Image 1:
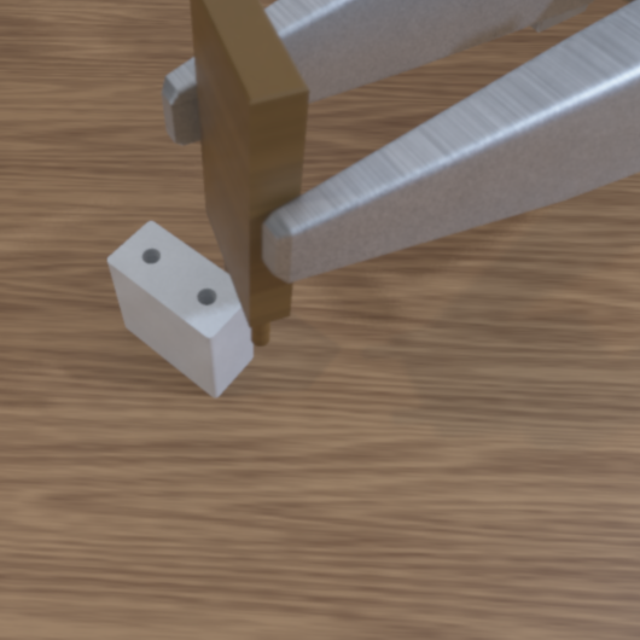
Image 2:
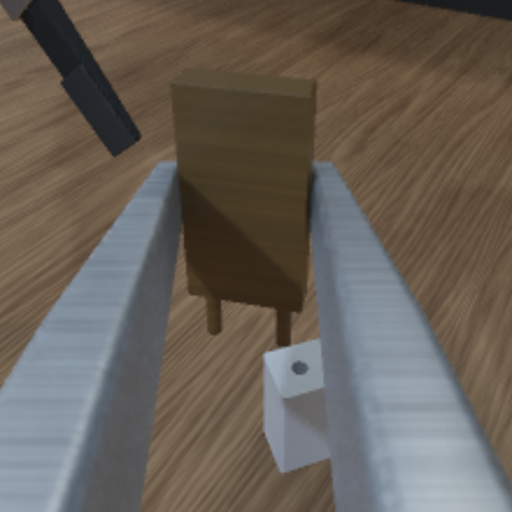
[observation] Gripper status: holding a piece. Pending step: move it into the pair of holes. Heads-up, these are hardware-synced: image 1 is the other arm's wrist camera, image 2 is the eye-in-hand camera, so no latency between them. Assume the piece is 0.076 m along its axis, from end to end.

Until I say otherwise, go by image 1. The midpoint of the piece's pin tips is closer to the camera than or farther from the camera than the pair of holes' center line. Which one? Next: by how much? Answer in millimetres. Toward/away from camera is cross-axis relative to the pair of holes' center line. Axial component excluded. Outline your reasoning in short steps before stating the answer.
Image 1: leading end at [246, 302], pair of holes at [178, 276]
Image 2: leading end at [248, 337], pair of holes at [329, 359]
Let g be the gap along the axis, d the offset away from image 1's camera, and s the offset to the right in image 1
s ≈ 15.3 mm
In image 1 it looks -8.0 mm out along the axis: 0.55 g + 0.84 d - 0.06 s = -8.0
In image 2 it looks 3.2 mm out along the axis: 0.66 g - 0.21 d - 0.72 s = 3.2
Solving: g = 15.6 mm, d = -18.6 mm
Answer: 18.6 mm closer
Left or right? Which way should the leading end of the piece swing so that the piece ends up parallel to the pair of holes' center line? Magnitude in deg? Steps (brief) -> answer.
Leading end at [246, 302]
50 mm back along its center line: [245, 149]
If it were straight, that would be at [244, 149]
The difference has a component of 0.8 px right
At about 5.95 px/mm, that's 0.8 / 5.95 = 0.1 mm
Its top leans asin(0.1 / 50) = 0° that way
Answer: 0 degrees
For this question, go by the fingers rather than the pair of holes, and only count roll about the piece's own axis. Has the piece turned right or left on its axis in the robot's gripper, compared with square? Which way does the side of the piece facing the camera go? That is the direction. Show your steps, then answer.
Across its leading end, its midline runs from [237, 305] to [254, 300]
Square in the fingers, that would run from [238, 306] to [253, 298]
So it's rolled about 13° left
Answer: left
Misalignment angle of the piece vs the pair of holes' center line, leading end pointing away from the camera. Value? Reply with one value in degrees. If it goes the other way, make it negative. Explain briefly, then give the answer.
Leading end at [246, 302]
50 mm back along its center line: [245, 149]
If it were straight, that would be at [244, 149]
The difference has a component of 0.1 px farther from the camera
At about 4.42 px/mm, that's 0.1 / 4.42 = 0.0 mm
Its top leans asin(0.0 / 50) = 0° that way
Answer: 0
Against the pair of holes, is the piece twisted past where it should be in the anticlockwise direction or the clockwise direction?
clockwise
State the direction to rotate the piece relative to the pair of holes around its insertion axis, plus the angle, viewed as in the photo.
counterclockwise, 32°
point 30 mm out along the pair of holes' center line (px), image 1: [167, 202]
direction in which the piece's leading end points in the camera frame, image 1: [0.02, 0.62, 0.79]
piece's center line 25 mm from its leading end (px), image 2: [247, 266]
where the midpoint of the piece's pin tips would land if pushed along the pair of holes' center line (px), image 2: [249, 375]
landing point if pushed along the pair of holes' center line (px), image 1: [246, 336]
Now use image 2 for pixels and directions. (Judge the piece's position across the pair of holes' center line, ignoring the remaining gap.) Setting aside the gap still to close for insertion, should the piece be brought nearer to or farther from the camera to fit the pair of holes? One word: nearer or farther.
farther
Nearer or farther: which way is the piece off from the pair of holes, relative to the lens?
Nearer
